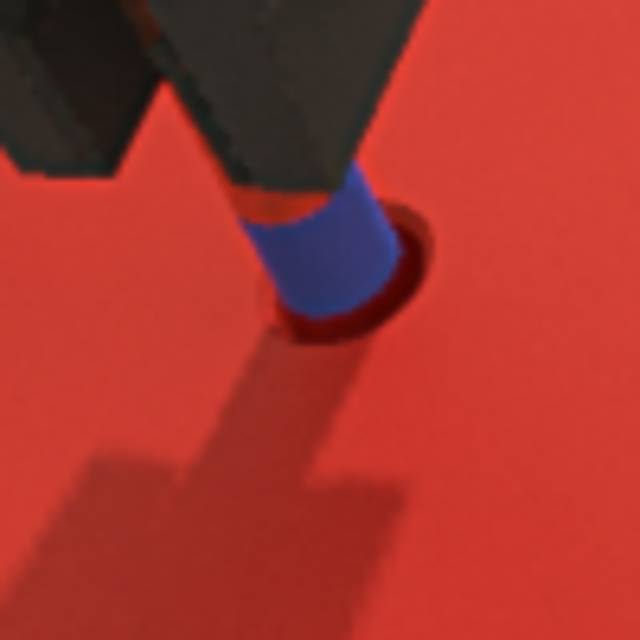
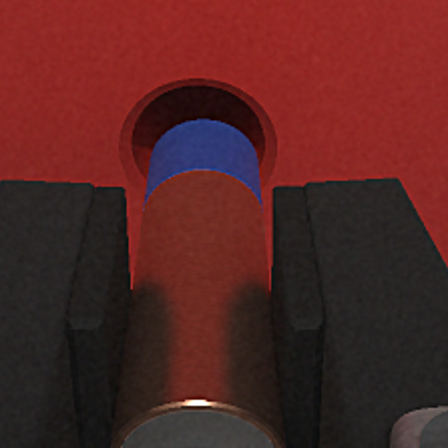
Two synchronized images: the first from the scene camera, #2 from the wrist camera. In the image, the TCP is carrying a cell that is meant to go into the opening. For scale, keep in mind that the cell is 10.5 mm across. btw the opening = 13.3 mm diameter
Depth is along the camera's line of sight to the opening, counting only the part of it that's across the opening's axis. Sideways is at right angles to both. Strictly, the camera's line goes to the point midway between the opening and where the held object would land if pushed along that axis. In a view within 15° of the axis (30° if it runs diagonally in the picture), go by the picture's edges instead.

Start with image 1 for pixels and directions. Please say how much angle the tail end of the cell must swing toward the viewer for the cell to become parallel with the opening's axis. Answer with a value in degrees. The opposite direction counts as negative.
0
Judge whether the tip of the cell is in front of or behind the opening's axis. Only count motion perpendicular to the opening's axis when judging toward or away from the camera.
in front
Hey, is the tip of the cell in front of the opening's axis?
yes
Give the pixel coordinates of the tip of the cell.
x=339, y=268
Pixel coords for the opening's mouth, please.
x=344, y=272
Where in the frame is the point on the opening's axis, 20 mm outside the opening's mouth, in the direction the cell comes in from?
x=258, y=107
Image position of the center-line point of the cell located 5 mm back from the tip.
x=318, y=228
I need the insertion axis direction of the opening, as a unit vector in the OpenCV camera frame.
[0.27, 0.75, 0.60]
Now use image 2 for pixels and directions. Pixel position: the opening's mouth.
x=198, y=149
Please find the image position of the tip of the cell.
x=203, y=165
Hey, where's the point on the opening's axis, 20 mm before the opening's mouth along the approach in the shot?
x=193, y=249
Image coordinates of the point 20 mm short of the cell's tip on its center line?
x=201, y=270
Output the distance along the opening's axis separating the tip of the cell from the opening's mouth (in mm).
1.7
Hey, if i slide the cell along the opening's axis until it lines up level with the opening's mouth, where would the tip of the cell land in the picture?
x=204, y=158
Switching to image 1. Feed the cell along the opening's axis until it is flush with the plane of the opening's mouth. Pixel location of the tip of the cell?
x=346, y=282
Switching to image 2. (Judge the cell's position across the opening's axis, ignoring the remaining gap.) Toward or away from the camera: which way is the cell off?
Away from the camera
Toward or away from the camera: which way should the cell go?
Toward the camera
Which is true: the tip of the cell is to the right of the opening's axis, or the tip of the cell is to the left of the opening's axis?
right
